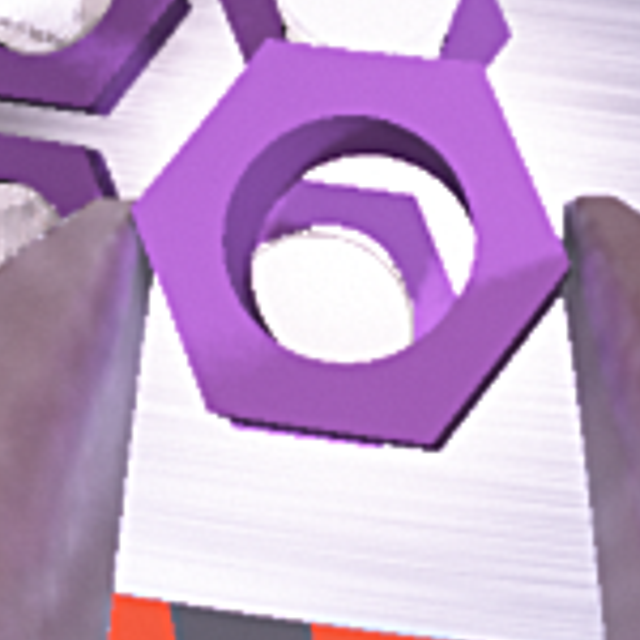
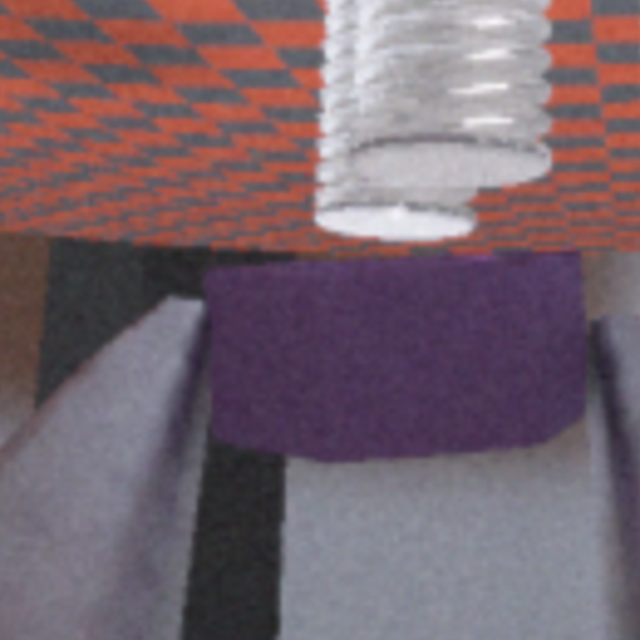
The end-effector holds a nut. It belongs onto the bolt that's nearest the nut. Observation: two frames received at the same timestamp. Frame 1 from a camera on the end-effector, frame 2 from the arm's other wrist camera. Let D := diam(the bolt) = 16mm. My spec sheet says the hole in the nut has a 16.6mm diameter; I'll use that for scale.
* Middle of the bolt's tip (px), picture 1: (315, 331)
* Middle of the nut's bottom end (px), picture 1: (364, 267)
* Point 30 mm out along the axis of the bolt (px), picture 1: (303, 358)
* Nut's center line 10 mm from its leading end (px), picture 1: (352, 245)
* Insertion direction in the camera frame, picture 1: [0.03, 0.13, 0.99]
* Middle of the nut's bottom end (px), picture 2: (396, 262)
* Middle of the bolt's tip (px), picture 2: (449, 170)
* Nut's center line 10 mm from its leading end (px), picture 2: (403, 386)
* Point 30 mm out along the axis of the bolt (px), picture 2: (439, 560)
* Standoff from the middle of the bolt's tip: 7 mm
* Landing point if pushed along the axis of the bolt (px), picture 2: (398, 181)
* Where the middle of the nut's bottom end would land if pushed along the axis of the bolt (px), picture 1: (364, 266)
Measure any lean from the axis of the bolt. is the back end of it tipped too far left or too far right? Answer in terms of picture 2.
right
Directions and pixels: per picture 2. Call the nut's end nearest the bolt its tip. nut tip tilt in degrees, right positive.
-5.1
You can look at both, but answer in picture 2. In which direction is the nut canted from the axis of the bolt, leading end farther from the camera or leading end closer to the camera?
Closer
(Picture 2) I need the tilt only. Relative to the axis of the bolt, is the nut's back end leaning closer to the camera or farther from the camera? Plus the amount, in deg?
9.9 deg farther
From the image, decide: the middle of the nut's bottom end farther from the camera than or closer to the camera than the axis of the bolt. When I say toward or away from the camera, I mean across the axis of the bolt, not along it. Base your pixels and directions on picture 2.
Farther
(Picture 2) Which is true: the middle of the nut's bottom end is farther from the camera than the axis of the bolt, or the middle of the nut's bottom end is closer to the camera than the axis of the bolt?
Farther
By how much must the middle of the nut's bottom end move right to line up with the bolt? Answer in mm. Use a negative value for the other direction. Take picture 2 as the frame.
+4
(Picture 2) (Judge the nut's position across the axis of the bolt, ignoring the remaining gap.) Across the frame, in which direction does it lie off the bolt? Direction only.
left
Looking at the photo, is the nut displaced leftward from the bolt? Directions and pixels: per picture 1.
No
